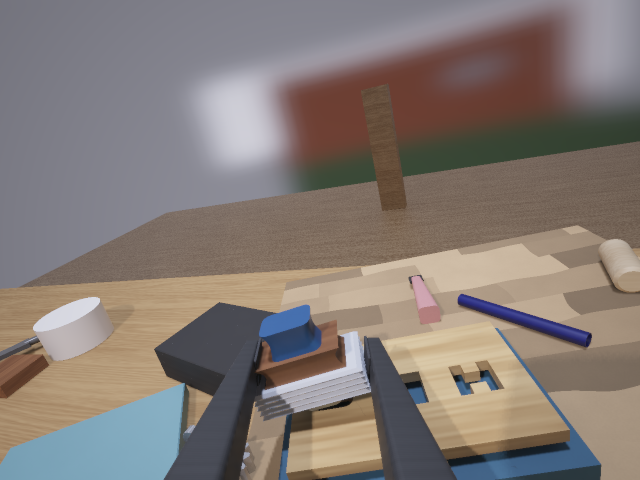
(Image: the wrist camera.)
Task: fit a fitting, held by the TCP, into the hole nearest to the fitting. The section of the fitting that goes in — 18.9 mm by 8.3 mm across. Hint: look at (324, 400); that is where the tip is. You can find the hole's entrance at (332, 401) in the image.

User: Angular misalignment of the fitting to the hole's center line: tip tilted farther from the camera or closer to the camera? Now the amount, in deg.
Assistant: 0 deg
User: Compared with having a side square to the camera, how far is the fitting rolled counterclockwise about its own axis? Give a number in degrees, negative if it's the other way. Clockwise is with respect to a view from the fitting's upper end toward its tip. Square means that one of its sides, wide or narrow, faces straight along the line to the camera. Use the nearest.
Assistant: -20
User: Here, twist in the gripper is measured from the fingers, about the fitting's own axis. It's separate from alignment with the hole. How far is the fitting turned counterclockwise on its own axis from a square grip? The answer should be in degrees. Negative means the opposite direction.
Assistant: 0
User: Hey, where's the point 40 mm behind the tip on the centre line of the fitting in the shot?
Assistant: (291, 334)
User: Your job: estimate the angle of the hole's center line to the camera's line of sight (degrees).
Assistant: 47 deg
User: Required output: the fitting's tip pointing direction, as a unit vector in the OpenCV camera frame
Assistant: [0.35, 0.86, 0.36]
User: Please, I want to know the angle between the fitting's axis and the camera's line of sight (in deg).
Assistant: 47 deg
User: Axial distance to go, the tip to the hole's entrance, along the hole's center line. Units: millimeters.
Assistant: 2.9 mm
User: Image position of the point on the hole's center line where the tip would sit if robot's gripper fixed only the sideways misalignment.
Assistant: (331, 396)
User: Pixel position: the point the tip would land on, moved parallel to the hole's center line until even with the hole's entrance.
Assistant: (326, 405)
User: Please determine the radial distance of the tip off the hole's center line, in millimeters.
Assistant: 3.8 mm
